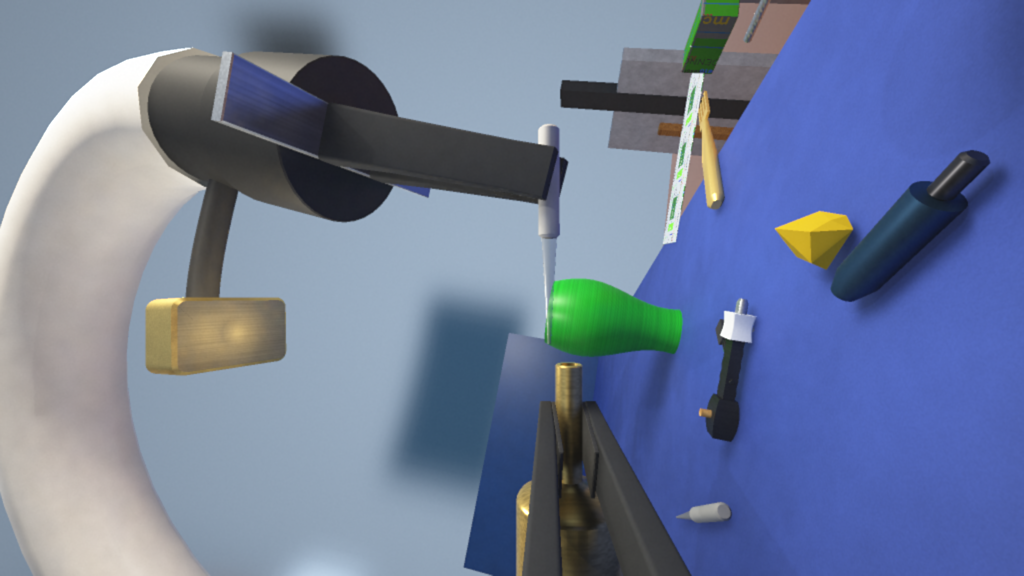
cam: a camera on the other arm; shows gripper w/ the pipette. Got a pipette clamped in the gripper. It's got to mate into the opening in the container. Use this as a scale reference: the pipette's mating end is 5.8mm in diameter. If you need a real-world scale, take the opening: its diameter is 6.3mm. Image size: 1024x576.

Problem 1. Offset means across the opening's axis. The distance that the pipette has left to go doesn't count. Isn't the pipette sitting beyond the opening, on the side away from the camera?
Yes
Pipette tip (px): (549, 343)
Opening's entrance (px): (569, 364)
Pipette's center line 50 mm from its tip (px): (549, 211)
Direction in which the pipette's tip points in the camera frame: [0.00, 1.00, -0.01]
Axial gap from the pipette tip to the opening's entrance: 6.7 mm
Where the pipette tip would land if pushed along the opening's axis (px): (549, 361)
